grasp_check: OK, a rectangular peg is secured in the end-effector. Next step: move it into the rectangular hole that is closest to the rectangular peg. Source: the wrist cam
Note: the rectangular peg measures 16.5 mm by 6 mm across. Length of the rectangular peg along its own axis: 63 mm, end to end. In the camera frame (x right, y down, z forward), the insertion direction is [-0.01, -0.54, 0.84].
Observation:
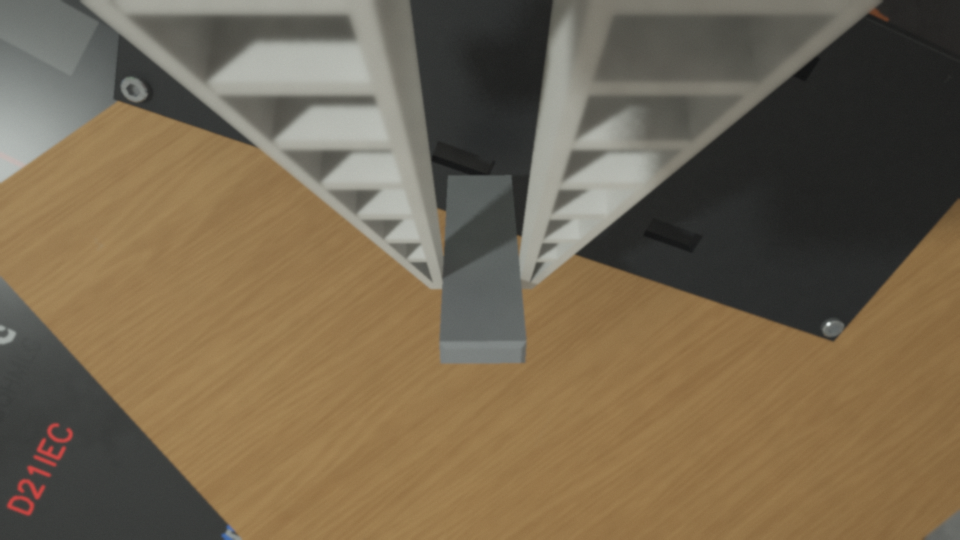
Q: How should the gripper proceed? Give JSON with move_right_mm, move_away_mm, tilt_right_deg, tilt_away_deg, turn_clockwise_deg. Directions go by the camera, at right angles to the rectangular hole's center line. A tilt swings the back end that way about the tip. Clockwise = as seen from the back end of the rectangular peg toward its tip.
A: {"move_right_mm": -4.6, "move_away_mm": -1.4, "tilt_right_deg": 0, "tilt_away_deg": -6, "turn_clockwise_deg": 21}
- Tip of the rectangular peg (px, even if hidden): [479, 183]
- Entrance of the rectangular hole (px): [463, 161]
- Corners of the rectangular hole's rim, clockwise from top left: [437, 140], [495, 161], [487, 181], [430, 161]
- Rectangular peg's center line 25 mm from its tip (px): [480, 239]
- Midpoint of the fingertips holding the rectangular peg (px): [481, 278]
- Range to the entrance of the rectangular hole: 18.5 cm
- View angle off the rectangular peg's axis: 31°
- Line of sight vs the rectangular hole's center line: 24°
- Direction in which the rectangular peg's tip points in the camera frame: [-0.01, -0.62, 0.78]
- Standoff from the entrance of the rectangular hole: 10.7 mm
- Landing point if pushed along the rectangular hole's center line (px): [479, 166]
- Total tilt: 6°
